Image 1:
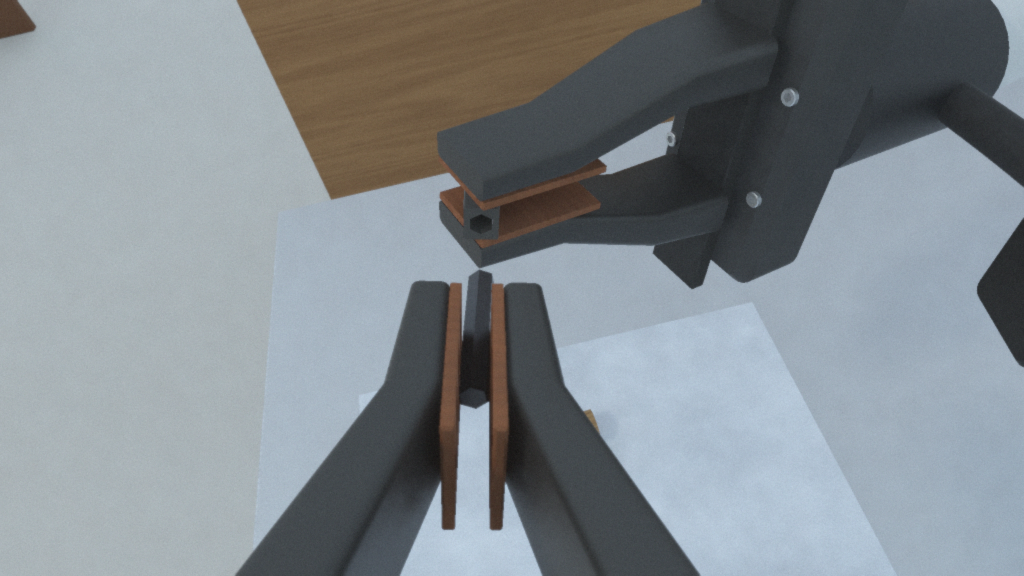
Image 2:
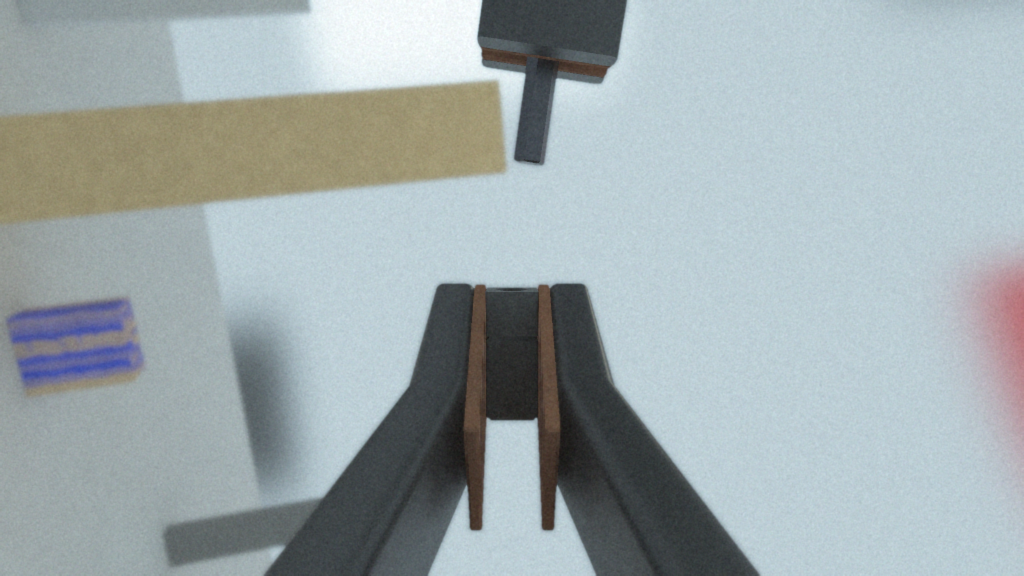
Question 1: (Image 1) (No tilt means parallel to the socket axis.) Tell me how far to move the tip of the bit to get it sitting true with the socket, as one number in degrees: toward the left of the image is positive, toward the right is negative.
2.0°
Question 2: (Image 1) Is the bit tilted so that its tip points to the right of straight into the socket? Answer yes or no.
yes
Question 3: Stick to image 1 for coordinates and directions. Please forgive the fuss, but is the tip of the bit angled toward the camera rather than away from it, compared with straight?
No
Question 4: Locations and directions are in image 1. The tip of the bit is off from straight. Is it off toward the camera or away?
away
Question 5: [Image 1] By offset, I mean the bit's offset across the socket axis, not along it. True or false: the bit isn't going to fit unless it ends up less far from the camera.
False
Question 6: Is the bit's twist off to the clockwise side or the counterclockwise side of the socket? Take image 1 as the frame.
counterclockwise
